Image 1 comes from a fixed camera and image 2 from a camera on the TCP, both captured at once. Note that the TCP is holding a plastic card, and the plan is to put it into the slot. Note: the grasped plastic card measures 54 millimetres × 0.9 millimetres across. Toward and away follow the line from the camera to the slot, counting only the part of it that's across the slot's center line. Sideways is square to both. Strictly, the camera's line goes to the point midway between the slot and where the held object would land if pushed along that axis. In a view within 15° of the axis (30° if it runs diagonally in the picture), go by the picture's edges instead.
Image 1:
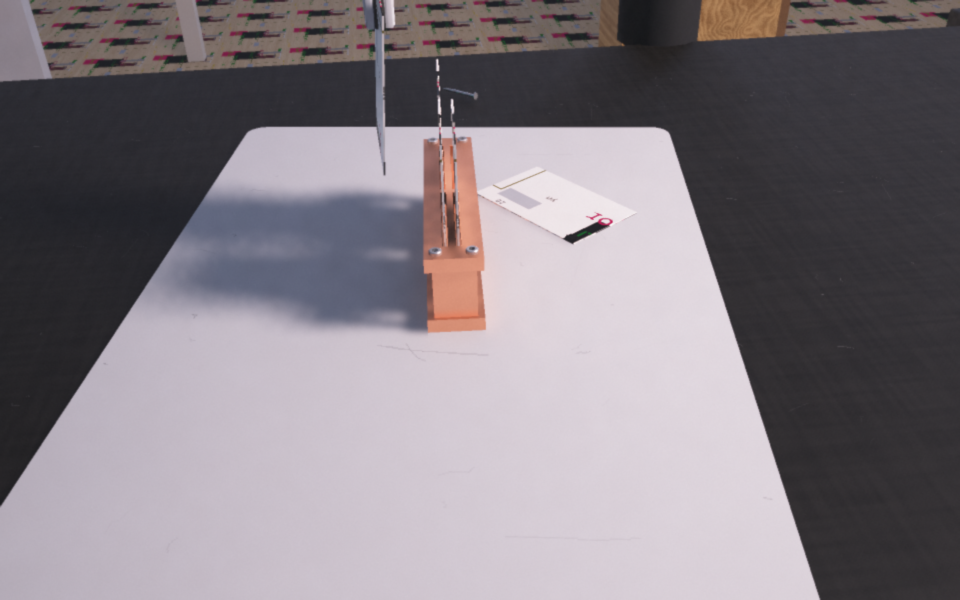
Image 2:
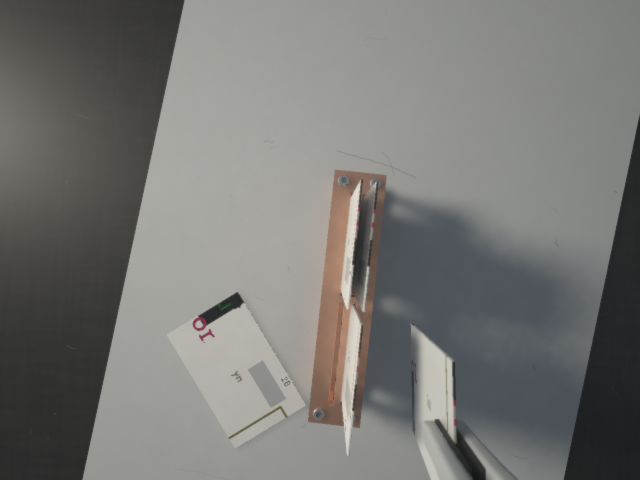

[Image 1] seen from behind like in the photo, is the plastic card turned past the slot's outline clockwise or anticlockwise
anticlockwise
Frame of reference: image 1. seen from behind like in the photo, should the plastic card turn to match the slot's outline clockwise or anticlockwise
clockwise
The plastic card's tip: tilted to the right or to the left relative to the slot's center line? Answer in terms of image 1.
left
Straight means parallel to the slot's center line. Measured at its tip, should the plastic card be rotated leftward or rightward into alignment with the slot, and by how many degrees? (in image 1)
Rightward, 4°
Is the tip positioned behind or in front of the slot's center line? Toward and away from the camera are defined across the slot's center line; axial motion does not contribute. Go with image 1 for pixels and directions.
behind
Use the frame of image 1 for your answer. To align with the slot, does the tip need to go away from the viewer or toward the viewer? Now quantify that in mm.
toward, 6.3 mm
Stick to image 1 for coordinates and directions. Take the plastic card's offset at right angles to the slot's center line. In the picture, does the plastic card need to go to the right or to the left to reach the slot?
It needs to go to the right.
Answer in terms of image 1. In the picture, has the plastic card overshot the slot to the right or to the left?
It has overshot to the left.
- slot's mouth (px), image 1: (453, 165)
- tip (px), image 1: (380, 151)
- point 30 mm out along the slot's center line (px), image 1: (451, 114)
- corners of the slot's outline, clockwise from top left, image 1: (450, 145), (454, 145), (457, 188), (452, 188)
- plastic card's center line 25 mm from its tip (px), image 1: (380, 109)
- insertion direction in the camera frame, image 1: [0.02, 0.83, 0.56]
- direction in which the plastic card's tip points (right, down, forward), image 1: [-0.06, 0.79, 0.61]
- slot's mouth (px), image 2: (336, 353)
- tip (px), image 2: (412, 376)
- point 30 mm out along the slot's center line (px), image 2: (337, 371)
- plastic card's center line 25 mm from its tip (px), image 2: (420, 390)
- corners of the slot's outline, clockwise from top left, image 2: (339, 302), (344, 302), (333, 405), (328, 404)
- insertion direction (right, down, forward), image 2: [0.02, 0.01, 1.00]
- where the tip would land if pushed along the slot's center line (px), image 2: (409, 371)
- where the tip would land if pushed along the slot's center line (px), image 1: (382, 165)
